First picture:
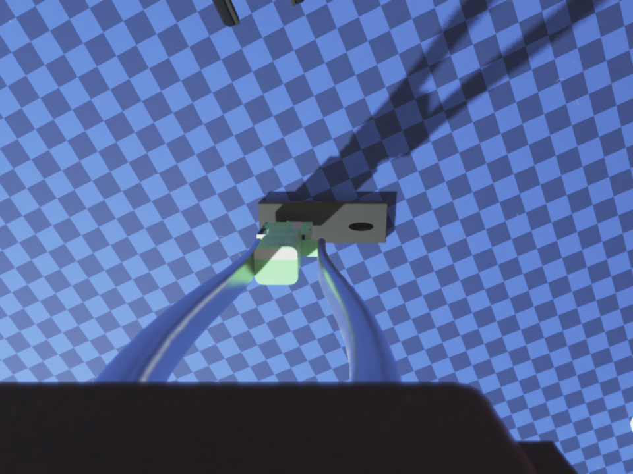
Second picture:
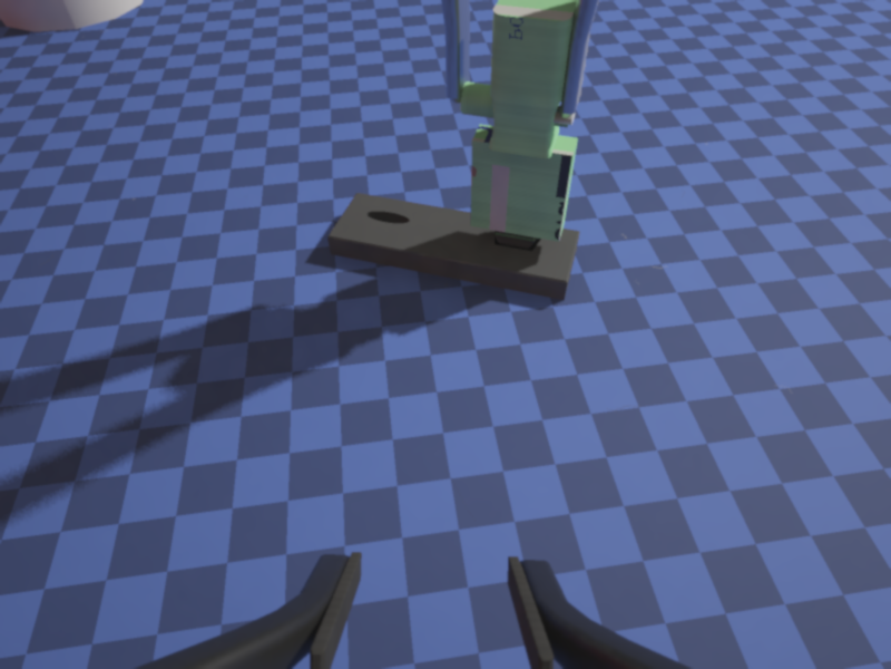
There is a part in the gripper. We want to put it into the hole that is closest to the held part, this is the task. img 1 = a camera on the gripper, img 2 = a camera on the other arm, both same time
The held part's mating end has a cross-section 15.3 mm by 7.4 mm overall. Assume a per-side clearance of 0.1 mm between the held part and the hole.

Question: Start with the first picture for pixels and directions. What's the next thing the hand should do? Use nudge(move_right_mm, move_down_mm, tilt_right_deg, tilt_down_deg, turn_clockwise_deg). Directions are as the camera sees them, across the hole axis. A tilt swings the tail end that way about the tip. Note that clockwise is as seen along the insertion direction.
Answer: nudge(0.0, 0.0, 0, 0, 0)
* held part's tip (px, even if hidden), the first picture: (290, 226)
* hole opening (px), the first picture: (290, 226)
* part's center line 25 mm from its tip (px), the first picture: (286, 237)
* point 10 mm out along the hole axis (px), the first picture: (288, 230)
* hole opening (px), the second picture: (515, 240)
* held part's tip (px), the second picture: (515, 239)
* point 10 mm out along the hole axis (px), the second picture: (518, 214)
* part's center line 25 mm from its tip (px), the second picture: (522, 170)
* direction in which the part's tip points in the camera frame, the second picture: [0.02, 0.66, 0.75]
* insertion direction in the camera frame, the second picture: [0.02, 0.66, 0.75]
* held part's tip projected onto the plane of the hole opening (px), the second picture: (515, 240)
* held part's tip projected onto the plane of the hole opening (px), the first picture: (290, 226)
